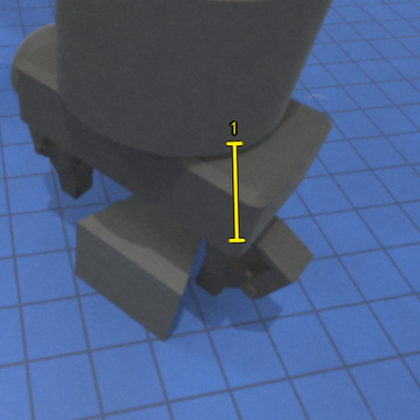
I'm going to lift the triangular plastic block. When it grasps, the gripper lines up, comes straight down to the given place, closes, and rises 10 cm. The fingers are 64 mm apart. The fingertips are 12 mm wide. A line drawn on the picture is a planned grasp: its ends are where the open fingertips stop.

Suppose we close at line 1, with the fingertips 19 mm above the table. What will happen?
A finger catches its edge, and pushes it aside.
